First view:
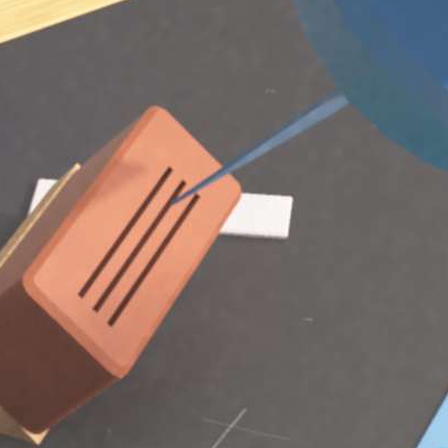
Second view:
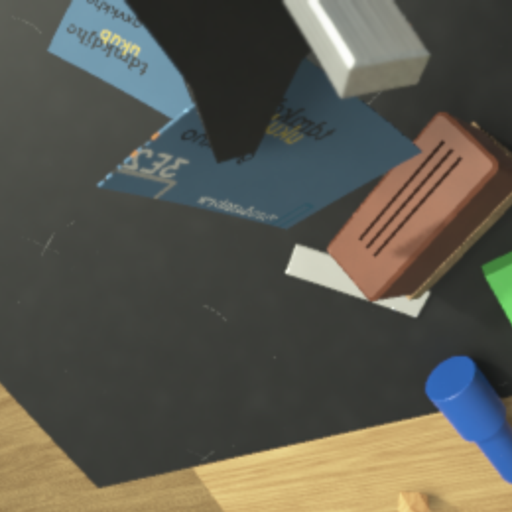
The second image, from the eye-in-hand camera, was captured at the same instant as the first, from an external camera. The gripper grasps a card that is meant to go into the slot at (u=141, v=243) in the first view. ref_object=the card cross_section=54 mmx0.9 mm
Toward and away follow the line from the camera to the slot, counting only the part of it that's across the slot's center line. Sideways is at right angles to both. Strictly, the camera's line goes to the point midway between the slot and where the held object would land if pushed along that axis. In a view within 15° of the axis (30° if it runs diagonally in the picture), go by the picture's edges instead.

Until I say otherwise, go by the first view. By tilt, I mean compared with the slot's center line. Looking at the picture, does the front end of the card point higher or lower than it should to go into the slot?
higher
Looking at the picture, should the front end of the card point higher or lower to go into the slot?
lower
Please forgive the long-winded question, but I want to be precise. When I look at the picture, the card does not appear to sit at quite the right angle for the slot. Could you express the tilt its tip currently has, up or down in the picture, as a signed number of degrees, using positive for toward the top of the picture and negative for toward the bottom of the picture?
+2°
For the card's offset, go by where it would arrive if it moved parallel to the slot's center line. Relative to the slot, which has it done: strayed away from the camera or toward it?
toward
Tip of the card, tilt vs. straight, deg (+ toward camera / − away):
-11°
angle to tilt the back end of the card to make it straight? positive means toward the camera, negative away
-11°
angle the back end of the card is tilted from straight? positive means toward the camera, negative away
+11°
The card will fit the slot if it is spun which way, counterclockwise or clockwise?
counterclockwise
